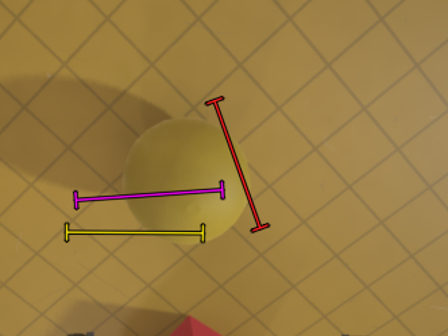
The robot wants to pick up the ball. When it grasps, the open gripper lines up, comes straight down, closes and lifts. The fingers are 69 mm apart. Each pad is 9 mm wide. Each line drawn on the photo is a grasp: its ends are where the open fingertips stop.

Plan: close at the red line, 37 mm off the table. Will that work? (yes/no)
no
